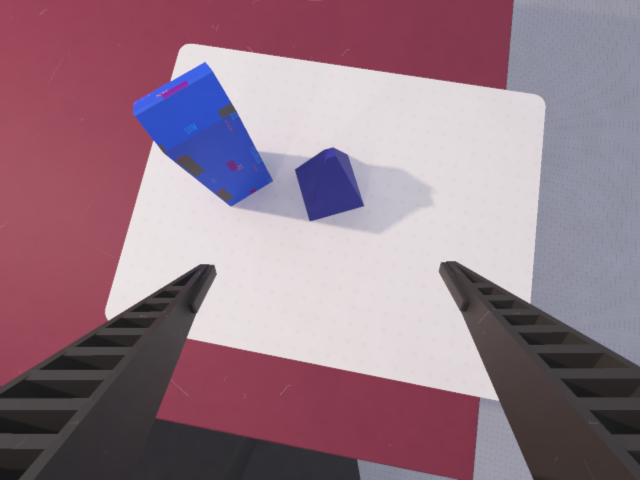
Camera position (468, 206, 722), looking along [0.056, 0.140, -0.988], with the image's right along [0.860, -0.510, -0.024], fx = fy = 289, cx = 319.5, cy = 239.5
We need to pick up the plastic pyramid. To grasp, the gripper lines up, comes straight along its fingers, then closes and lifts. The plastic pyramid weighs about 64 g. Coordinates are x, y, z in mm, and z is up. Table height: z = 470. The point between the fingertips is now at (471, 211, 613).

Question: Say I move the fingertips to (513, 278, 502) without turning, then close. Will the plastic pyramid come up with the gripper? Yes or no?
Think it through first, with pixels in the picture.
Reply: Open fingertips: (277, 176) and (382, 174)
Their height above the table: 32 mm
Way in: clear.
The fingers overlap it by 20 mm from their tips.
Width at the pads: 31 mm
Once gripped, the pads press on it about 25° from head-on.
Weight: about 64 g
Center of mass: (329, 179)
The pads can hold that.
Answer: Yes

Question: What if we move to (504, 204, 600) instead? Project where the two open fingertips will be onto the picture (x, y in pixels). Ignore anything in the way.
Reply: (302, 244) and (500, 241)

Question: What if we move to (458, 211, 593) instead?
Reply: (208, 285) and (397, 283)

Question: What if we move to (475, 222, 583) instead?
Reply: (235, 247) and (408, 245)

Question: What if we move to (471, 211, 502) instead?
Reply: (271, 276) and (382, 275)

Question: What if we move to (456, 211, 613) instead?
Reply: (181, 289) and (405, 287)

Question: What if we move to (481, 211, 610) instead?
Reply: (241, 256) and (456, 253)

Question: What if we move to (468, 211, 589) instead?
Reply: (231, 274) and (413, 272)
